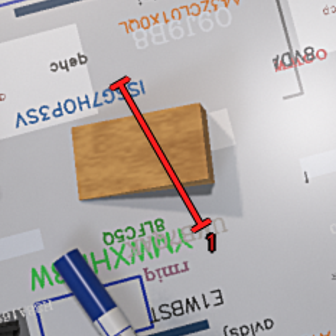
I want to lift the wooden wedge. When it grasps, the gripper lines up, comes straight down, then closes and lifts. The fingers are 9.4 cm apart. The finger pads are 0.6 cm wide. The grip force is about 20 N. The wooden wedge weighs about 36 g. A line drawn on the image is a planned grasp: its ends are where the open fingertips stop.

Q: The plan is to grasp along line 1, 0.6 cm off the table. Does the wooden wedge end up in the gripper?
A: Yes.
